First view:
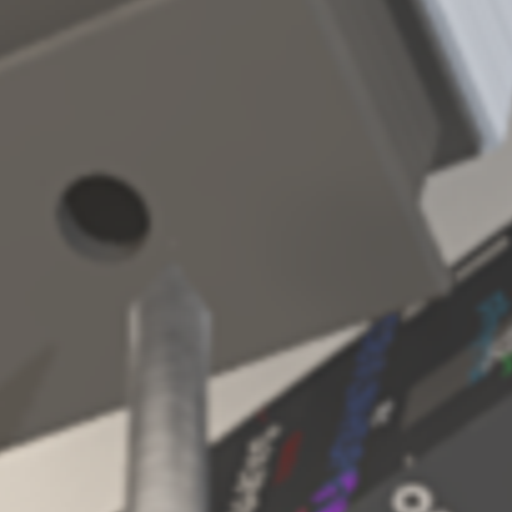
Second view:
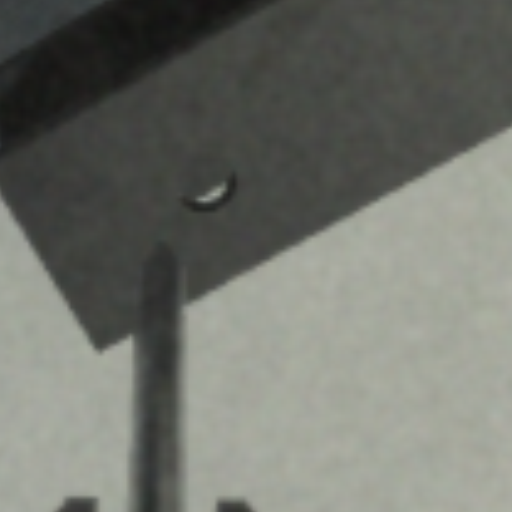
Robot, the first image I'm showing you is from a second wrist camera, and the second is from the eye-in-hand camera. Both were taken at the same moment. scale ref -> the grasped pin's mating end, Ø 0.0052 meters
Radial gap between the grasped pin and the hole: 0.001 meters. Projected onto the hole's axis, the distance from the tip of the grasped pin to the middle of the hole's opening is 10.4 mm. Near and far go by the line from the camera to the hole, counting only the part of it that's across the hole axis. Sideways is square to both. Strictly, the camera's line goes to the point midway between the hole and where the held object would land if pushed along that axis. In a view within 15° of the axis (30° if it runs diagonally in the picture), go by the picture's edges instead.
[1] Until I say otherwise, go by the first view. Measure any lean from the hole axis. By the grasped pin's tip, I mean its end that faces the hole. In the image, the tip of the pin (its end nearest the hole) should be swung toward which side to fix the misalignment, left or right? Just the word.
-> right
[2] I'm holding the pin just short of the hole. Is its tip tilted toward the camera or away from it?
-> Away from the camera.
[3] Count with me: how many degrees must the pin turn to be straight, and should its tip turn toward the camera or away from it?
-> 5 degrees, toward the camera.
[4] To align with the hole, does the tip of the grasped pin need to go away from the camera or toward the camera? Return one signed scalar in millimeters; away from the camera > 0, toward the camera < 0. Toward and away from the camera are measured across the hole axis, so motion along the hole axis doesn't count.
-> 4.6
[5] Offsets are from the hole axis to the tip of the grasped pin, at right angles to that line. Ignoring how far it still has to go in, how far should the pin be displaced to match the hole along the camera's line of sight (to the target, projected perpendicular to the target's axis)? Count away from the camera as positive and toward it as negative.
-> +4.6 mm
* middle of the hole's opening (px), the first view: [103, 219]
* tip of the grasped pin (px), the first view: [170, 266]
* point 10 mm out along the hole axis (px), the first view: [73, 281]
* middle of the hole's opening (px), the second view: [206, 183]
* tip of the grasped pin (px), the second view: [161, 243]
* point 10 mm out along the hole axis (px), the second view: [224, 219]
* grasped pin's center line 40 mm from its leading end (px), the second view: [158, 438]
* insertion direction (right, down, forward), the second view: [-0.16, -0.61, 0.78]
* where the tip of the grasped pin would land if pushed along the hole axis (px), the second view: [146, 205]
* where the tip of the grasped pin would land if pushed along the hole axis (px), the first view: [197, 200]
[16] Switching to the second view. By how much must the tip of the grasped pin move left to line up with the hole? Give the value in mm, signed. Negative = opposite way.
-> -7.3
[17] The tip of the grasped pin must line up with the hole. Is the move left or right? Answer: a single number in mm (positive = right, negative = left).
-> 7.3
